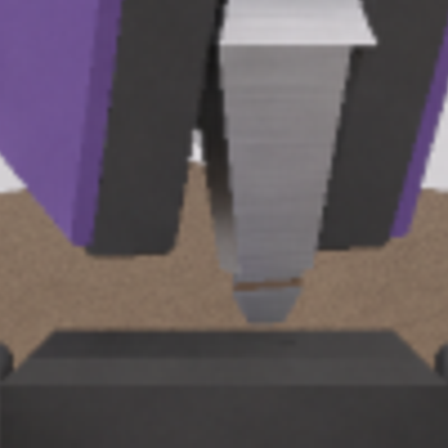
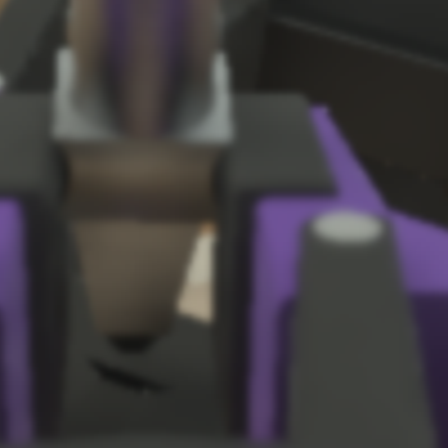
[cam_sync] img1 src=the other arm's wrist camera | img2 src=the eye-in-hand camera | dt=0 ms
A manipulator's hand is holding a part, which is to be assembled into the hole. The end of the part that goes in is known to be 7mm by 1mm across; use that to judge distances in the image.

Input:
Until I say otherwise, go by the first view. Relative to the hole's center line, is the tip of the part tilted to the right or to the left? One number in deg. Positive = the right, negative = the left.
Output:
0

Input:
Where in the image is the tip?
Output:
(265, 323)

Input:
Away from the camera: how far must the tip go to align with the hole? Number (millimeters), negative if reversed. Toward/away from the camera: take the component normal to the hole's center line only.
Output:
2.2

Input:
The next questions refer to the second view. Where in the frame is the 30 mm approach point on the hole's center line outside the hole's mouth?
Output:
(120, 180)

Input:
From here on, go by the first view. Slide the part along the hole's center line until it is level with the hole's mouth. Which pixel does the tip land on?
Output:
(265, 345)

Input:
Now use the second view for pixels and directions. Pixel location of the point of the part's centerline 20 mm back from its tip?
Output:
(137, 212)

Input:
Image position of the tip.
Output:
(131, 351)

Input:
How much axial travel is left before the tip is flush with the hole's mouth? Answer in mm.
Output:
2.0 mm

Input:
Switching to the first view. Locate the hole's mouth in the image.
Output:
(262, 342)

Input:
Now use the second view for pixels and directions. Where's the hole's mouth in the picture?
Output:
(124, 379)

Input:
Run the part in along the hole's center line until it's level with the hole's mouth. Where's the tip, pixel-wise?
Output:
(132, 362)

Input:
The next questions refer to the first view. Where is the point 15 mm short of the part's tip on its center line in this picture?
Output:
(266, 157)

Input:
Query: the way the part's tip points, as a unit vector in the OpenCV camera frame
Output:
[0.00, 0.95, 0.32]

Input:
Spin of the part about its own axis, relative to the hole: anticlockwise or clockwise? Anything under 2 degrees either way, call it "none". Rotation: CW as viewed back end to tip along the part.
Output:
Anticlockwise

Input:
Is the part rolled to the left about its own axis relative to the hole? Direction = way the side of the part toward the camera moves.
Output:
No

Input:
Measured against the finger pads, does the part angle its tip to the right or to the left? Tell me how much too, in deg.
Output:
2 degrees right

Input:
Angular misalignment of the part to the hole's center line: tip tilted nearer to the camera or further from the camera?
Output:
Further

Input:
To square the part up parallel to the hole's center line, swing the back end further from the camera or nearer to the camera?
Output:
Further
